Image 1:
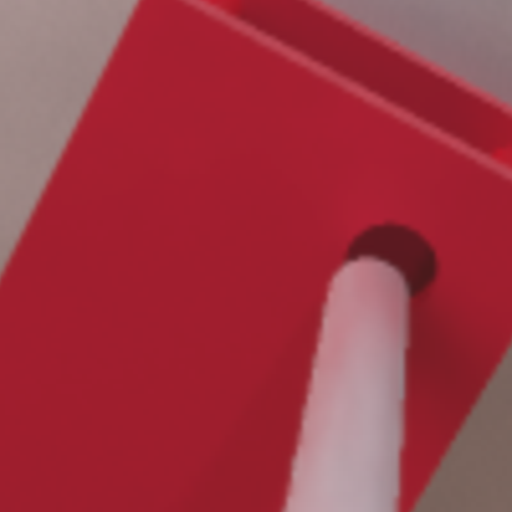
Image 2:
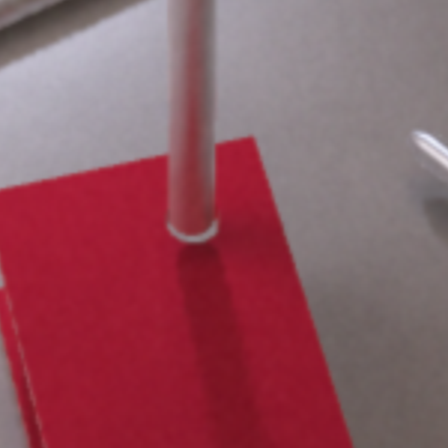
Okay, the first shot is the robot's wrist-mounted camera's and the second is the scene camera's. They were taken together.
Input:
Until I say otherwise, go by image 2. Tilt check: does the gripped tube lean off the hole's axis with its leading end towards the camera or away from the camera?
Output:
towards

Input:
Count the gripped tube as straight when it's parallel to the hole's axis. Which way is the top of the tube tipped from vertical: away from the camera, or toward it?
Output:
away

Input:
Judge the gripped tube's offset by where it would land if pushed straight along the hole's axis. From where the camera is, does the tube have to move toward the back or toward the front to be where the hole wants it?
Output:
back

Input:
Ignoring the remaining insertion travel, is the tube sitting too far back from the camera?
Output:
No.

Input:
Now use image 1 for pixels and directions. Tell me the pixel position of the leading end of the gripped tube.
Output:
[368, 297]

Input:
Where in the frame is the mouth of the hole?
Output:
[390, 269]

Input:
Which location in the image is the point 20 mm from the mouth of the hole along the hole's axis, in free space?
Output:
[376, 333]

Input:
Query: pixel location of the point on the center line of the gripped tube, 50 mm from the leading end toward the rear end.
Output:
[344, 489]

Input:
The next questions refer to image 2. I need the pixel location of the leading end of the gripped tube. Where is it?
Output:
[191, 216]

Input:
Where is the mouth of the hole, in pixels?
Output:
[193, 218]

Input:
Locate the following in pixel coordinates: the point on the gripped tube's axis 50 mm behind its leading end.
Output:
[192, 24]

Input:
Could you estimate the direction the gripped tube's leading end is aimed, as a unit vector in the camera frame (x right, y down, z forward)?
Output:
[0.03, 0.73, 0.69]

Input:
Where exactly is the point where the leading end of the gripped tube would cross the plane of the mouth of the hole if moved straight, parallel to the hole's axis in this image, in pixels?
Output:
[191, 230]

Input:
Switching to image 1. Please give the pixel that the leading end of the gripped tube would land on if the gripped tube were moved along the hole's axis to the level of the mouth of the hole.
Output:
[371, 284]

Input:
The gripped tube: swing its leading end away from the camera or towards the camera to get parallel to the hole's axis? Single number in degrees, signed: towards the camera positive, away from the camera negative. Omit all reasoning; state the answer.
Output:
2

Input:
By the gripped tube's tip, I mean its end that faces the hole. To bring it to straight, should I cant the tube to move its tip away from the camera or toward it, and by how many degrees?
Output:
Tip toward the camera, 2°
